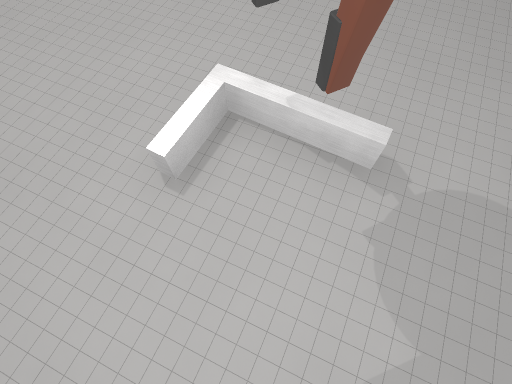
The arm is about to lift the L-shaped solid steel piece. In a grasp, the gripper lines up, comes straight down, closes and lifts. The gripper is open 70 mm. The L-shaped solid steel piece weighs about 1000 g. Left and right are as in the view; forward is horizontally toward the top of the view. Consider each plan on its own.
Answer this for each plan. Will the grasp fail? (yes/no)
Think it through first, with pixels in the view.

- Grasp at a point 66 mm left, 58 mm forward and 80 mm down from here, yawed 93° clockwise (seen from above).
Open fingertips: (172, 89) and (245, 67)
Their height above the table: 16 mm
Way in: clear.
The fingers overlap it by 17 mm from their tips.
They only catch its edge, so the first finger pushes it aside.
Answer: yes

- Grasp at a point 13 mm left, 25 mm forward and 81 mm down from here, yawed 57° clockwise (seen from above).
Open fingertips: (247, 133) and (288, 79)
Their height above the table: 16 mm
Way in: clear.
The fingers overlap it by 18 mm from their tips.
Width at the pads: 16 mm
Once gripped, the pads press on it head-on.
Weight: about 1000 g
Center of mass: (257, 119), 18 mm horizontally from the middle of where it's gripped
The pads can hold that.
Answer: no

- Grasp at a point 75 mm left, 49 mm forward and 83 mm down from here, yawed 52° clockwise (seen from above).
Open fingertips: (178, 113) and (219, 62)
Their height above the table: 14 mm
Way in: clear.
Between the pads: nothing. They close 5 mm to the side of it.
Answer: yes

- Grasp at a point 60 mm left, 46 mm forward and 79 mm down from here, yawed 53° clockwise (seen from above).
Open fingertips: (194, 113) and (235, 61)
Their height above the table: 18 mm
Way in: a finger hits the L-shaped solid steel piece at (193, 110).
Answer: yes

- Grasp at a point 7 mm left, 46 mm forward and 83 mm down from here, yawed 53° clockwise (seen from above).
Open fingertips: (257, 116) and (291, 64)
Their height above the table: 14 mm
Way in: clear.
The fingers overlap it by 19 mm from their tips.
Width at the pads: 16 mm
Once gripped, the pads press on it head-on.
Weight: about 1000 g
Center of mass: (257, 119), 18 mm horizontally from the middle of where it's gripped
The pads can hold that.
Answer: no
